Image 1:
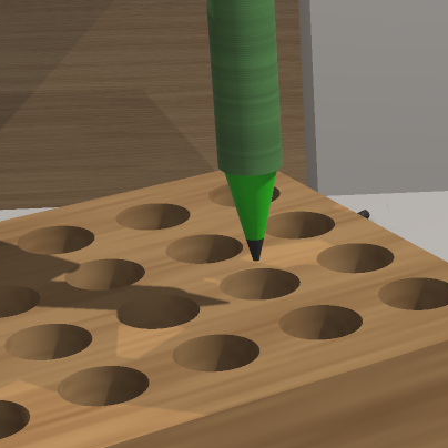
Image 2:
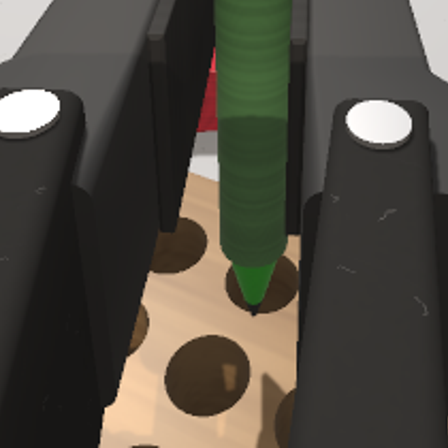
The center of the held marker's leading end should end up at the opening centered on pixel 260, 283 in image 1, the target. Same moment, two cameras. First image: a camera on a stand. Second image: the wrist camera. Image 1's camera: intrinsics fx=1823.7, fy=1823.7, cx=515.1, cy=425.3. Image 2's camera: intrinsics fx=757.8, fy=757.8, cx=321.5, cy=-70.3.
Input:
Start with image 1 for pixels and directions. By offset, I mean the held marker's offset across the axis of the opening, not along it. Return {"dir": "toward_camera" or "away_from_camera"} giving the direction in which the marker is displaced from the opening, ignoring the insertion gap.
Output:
{"dir": "toward_camera"}
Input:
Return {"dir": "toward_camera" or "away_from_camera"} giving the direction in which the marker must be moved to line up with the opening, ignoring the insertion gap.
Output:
{"dir": "away_from_camera"}
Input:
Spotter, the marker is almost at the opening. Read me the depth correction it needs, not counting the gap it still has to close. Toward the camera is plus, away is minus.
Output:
-9.1 mm
